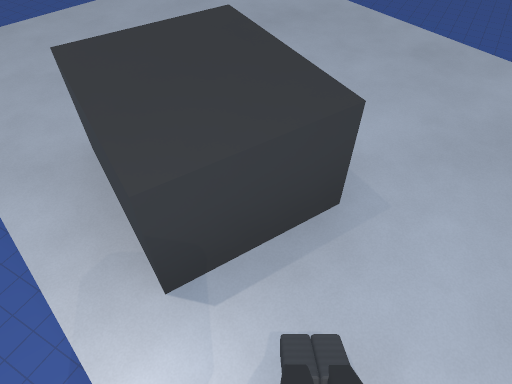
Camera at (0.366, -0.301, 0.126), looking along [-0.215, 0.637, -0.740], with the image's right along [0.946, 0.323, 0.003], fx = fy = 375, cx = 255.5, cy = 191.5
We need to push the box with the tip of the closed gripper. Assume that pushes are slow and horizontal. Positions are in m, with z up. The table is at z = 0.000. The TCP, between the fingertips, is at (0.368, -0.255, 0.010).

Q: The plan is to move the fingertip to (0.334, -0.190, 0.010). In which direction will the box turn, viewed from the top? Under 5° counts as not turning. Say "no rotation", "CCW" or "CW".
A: CCW

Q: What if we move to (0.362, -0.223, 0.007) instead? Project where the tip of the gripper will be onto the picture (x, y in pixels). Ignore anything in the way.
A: (311, 257)
